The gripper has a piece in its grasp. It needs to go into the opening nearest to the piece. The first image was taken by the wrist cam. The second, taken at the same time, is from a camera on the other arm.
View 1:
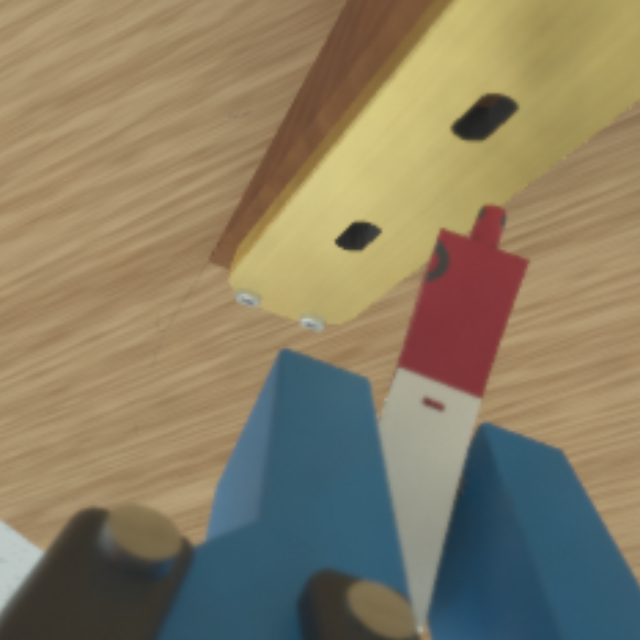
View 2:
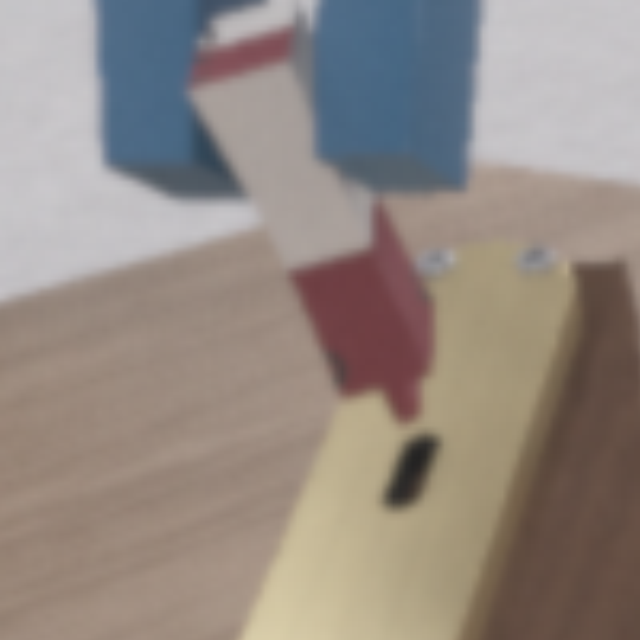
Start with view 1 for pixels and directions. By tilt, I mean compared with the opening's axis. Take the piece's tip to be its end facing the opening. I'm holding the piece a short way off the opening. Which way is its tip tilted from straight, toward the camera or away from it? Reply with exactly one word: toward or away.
away

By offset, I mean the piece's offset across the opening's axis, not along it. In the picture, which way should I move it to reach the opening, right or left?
left

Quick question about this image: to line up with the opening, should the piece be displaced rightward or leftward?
It should be displaced leftward.

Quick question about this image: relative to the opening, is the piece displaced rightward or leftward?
It's displaced rightward.

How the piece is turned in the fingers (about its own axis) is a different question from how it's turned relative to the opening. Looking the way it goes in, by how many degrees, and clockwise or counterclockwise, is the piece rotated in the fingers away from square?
It's rotated 15° counterclockwise away from square.

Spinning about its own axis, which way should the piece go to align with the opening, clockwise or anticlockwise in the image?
It should go clockwise.

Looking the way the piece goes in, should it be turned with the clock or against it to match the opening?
With it

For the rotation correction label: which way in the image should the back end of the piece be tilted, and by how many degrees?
Right, 5°

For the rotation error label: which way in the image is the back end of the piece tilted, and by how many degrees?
Left, 5°

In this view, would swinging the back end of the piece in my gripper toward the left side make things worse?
Yes

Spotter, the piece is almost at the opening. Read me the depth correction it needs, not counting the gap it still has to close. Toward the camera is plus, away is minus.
+2.7 mm

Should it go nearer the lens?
Yes

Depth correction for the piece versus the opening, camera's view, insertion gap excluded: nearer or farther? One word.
nearer
